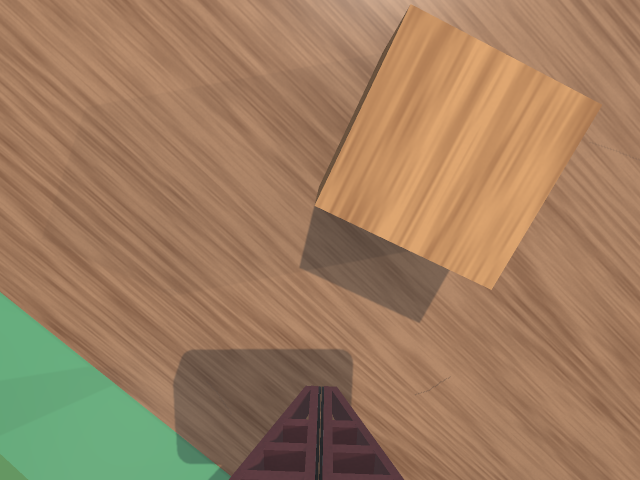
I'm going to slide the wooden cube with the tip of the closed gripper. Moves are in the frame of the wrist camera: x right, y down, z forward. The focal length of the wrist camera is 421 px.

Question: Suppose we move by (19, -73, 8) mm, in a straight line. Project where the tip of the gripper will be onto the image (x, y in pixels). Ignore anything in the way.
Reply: (384, 145)

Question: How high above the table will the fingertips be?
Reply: 17 mm

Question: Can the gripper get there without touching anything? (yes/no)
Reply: no
